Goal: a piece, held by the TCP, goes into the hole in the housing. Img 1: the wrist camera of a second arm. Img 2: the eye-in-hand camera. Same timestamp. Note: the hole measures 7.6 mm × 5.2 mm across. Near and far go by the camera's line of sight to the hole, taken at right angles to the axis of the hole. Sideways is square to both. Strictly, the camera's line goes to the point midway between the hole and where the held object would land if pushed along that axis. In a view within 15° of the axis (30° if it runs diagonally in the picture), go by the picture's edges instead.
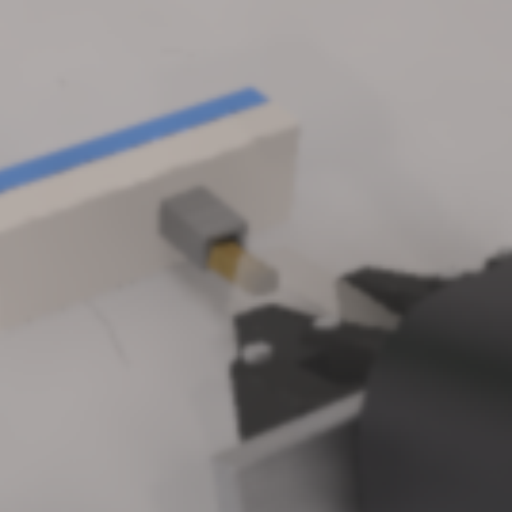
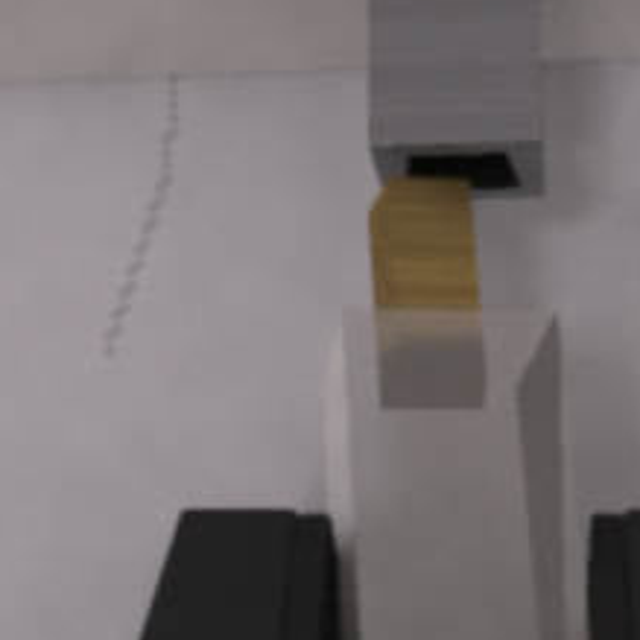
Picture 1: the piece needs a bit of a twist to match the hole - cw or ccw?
ccw
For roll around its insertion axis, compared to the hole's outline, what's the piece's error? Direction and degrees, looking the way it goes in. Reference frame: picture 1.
Clockwise 14.4°
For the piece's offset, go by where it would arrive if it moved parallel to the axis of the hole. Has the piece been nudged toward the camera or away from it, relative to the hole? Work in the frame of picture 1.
Toward it
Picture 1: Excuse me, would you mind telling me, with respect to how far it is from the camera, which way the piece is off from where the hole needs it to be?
Too near the camera
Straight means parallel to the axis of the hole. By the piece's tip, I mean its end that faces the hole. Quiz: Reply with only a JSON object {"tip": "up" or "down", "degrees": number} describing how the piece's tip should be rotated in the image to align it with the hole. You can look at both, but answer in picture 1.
{"tip": "up", "degrees": 5.5}
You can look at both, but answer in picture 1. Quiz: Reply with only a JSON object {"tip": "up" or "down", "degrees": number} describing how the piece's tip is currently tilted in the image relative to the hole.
{"tip": "down", "degrees": 5.5}
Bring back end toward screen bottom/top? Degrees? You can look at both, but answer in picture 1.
Toward screen bottom, 5.5°
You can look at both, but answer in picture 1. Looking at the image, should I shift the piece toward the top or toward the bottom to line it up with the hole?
Shift it toward the top of the image.
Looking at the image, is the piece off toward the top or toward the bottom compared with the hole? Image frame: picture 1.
It's off toward the bottom of the image.
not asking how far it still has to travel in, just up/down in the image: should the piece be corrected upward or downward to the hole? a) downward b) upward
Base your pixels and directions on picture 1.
b
